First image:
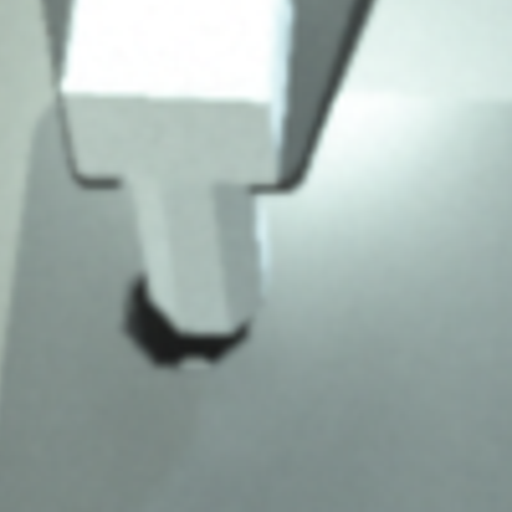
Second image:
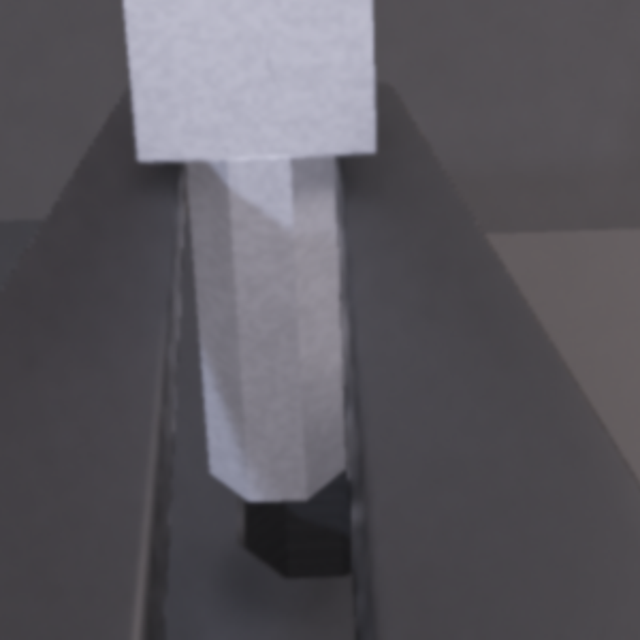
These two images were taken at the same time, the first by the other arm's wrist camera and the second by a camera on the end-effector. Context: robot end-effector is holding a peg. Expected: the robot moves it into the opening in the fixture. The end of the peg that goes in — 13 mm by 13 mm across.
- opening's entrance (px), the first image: (187, 310)
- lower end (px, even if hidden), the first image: (210, 282)
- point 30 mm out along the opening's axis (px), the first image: (168, 187)
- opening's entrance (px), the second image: (313, 516)
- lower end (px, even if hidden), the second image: (278, 454)
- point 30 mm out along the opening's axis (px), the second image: (304, 279)
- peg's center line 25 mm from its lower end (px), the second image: (266, 250)
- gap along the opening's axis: 8.1 mm
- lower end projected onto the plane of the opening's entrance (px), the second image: (280, 515)
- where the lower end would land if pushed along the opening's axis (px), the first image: (215, 314)
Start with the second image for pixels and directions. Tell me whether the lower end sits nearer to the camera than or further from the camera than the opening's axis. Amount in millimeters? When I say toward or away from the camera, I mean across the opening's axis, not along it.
0.3 mm further
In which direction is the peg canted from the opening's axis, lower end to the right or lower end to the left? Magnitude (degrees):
0°
